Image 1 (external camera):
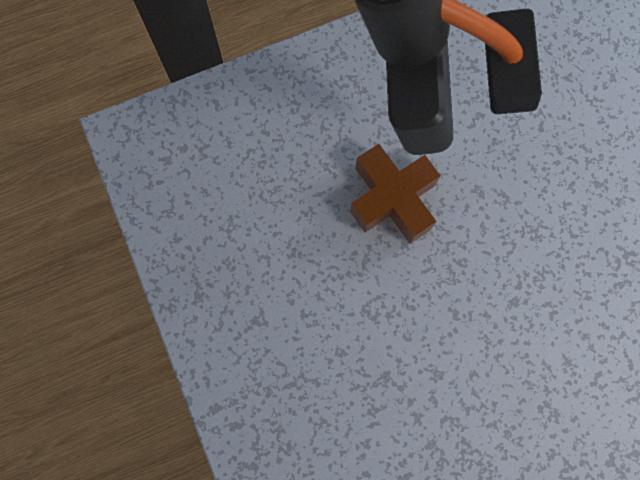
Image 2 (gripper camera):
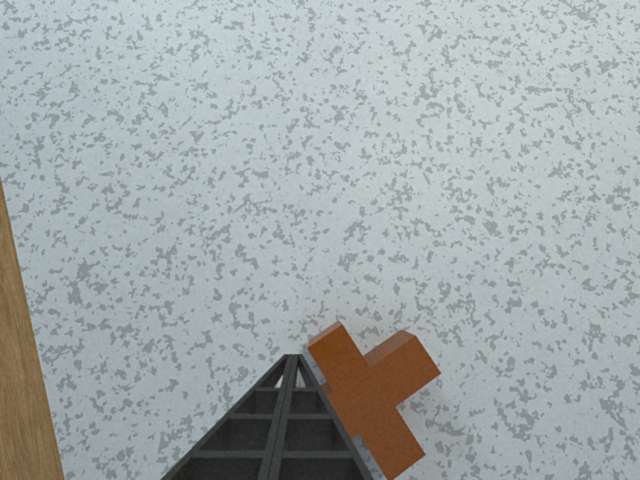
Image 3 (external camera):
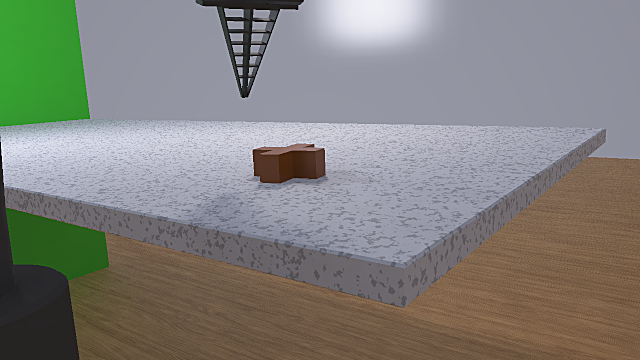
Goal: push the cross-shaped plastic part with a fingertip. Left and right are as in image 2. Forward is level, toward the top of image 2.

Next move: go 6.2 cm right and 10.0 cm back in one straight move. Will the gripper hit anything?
No.
